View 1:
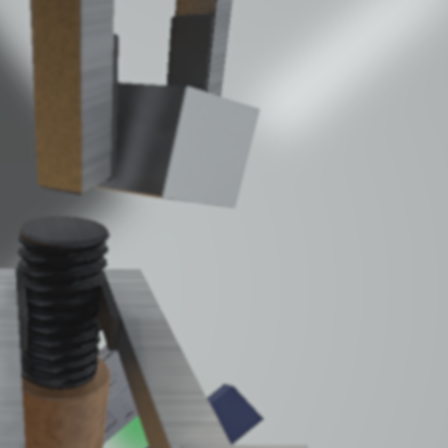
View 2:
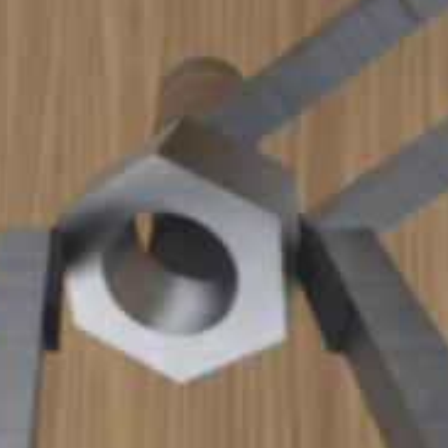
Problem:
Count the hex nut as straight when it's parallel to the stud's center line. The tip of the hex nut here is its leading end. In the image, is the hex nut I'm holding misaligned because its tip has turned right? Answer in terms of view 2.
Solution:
Yes

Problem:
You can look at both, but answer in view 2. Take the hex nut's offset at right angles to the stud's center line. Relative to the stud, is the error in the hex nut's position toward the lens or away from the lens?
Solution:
Toward the lens

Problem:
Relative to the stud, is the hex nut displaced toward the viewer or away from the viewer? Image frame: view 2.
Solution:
Toward the viewer

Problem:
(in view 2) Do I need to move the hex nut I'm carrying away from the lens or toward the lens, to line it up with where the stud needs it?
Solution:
I need to move it away from the lens.

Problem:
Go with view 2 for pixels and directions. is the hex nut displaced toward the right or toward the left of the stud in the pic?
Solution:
toward the left

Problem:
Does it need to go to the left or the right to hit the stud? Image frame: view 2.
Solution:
right
